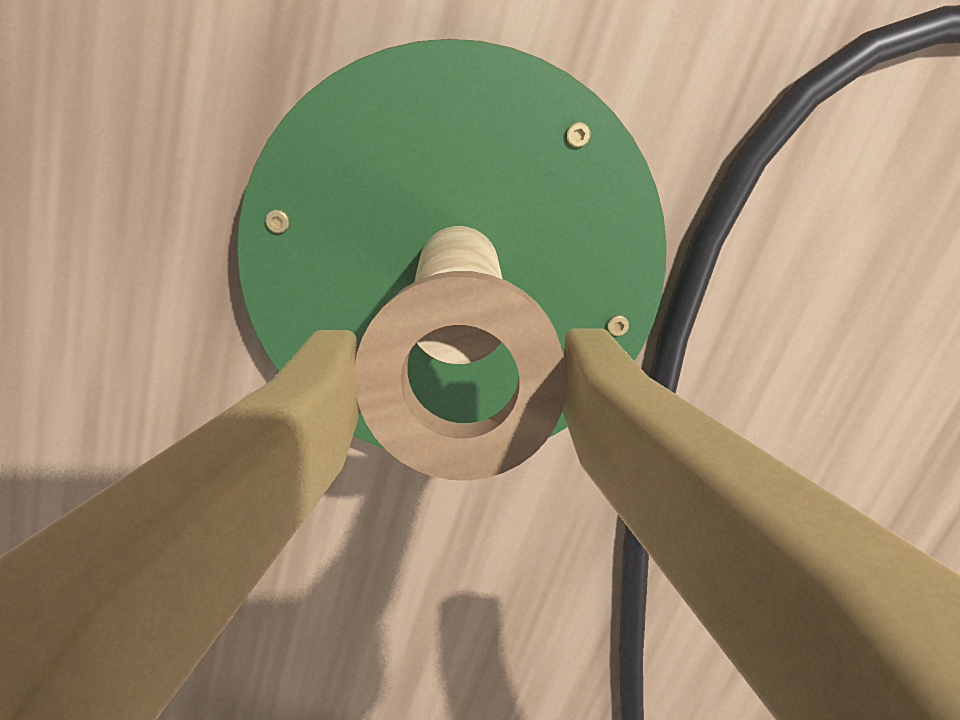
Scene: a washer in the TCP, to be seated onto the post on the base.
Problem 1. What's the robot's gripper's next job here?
Tilt the washer's rear end 4° to the right and 7° away from the viewer, pivoting on its leading end. Shift the washer 8.1 mm toward the viewer. Then push it straight on.
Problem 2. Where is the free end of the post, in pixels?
(458, 317)
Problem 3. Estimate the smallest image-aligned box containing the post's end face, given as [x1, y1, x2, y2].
[408, 267, 509, 363]
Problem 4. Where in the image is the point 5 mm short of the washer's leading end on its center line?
(460, 379)
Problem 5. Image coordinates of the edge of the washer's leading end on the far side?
(462, 462)
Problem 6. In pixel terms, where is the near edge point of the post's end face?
(458, 267)
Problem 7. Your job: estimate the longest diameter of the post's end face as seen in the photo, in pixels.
101 px
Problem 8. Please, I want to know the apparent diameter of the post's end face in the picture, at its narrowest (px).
96 px
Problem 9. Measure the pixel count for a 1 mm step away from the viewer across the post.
5.9
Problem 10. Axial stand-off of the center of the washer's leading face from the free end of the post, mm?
3.2 mm
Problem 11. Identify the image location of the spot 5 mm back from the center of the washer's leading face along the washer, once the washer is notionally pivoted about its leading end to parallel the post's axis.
(463, 383)
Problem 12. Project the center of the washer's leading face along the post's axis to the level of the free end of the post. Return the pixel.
(462, 363)
